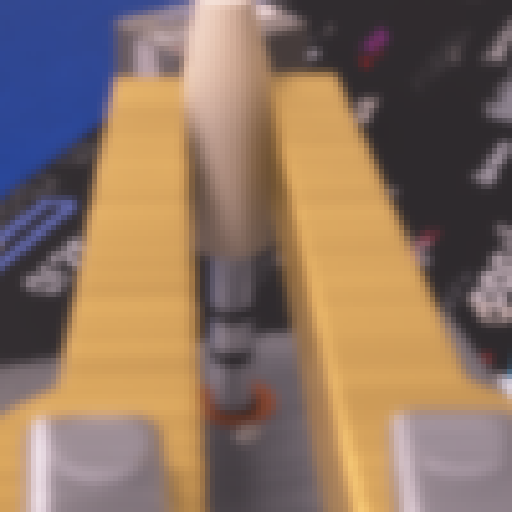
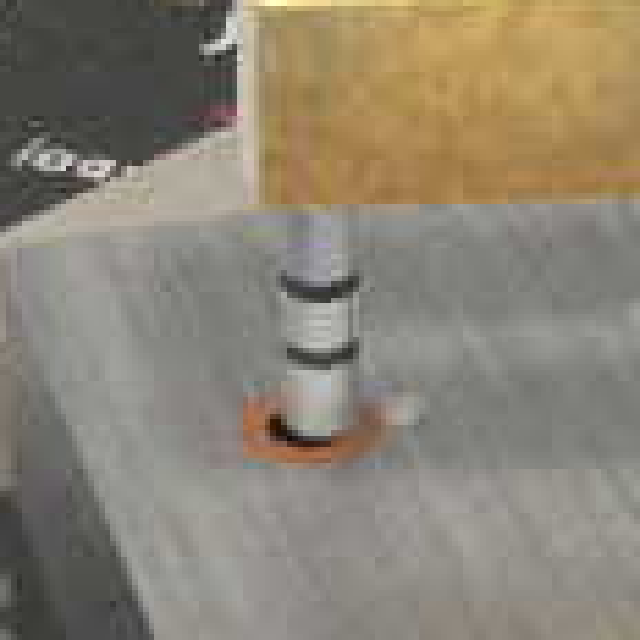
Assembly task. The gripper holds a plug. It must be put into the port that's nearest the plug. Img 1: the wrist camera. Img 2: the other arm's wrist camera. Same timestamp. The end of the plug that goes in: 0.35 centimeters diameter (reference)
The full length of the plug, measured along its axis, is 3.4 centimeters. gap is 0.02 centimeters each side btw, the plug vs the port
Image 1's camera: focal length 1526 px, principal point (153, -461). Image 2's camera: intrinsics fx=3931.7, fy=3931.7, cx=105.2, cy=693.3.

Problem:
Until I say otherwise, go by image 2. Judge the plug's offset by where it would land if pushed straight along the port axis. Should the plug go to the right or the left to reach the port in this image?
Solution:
The left
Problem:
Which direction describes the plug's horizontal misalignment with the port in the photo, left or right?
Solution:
Right
